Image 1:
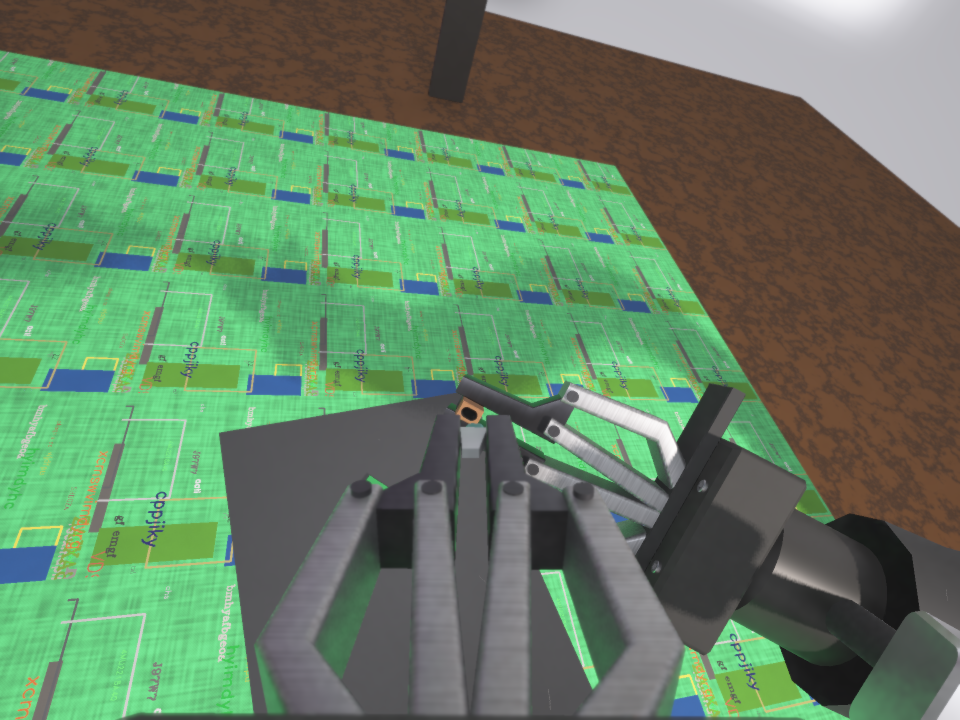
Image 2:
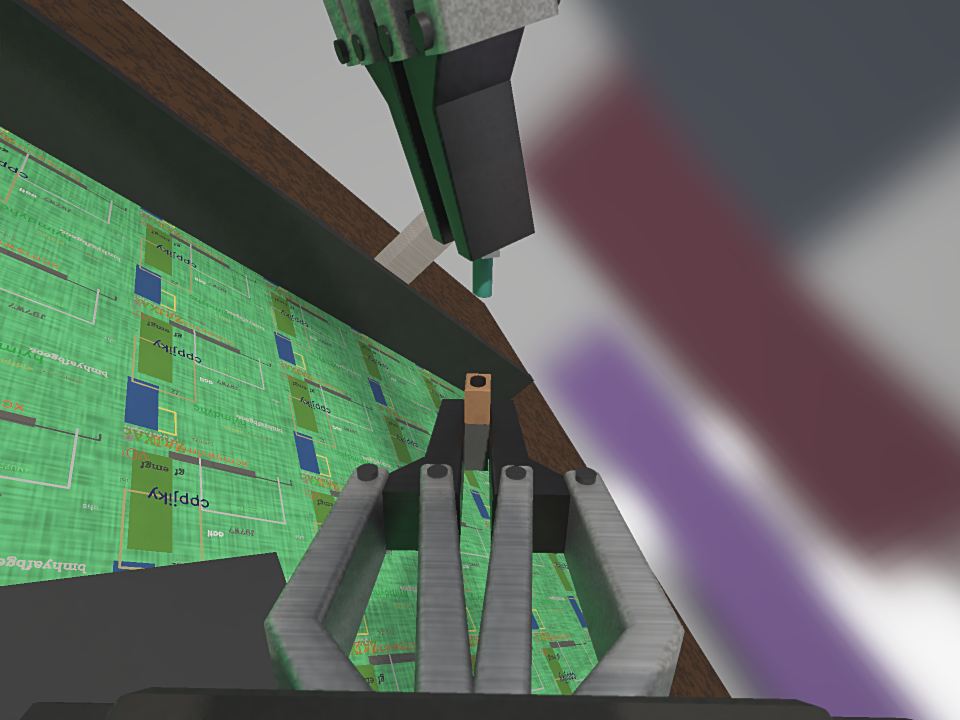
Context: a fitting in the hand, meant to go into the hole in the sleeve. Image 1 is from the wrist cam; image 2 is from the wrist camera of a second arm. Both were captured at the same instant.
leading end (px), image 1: (474, 428)
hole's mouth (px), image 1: (469, 413)
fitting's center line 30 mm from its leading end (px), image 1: (471, 449)
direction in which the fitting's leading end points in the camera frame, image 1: [0.03, -0.06, 1.00]
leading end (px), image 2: (482, 294)
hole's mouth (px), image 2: (478, 381)
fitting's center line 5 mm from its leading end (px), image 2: (482, 273)
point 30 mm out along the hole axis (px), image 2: (479, 271)
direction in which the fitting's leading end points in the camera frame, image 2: [-0.02, 0.90, 0.44]
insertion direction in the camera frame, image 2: [-0.01, 0.88, 0.47]
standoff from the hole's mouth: 25.1 mm
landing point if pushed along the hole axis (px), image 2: (480, 384)
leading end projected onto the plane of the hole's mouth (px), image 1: (474, 414)
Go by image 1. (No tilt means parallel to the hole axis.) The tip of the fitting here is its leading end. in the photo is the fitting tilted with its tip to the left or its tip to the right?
right
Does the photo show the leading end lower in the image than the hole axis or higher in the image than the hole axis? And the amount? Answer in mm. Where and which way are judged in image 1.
lower, 0.4 mm
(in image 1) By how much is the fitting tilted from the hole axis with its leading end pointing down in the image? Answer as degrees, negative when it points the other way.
1.1
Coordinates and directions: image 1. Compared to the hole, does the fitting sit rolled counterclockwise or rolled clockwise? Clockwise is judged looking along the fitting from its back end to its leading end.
counterclockwise
